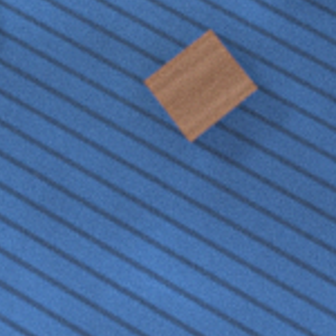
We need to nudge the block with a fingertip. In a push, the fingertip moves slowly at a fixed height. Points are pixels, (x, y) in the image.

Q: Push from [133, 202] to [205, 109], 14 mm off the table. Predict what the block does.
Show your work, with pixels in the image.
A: In the image, it goes mostly up.
The center of mass is at [200, 86].
The push's line passes right of the center of mass.
Pushing up, right of the center of mass, turns it counterclockwise.
Answer: It slides, and turns counterclockwise by about 40° (seen from above).
